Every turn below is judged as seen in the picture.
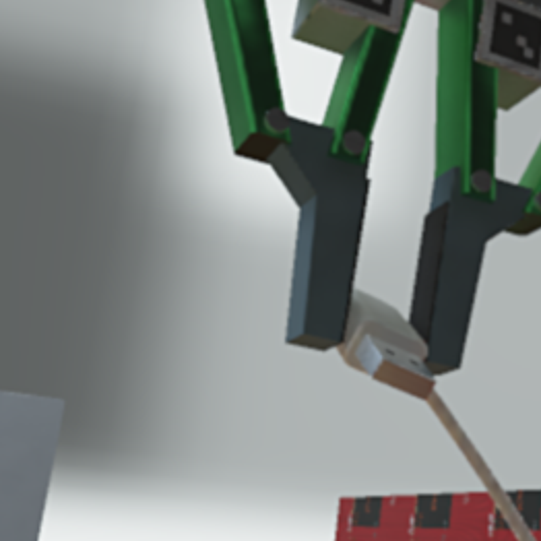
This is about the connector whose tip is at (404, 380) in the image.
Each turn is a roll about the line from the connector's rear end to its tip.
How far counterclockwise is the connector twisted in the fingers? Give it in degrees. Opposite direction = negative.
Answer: -11
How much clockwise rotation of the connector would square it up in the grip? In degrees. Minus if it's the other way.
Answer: -11
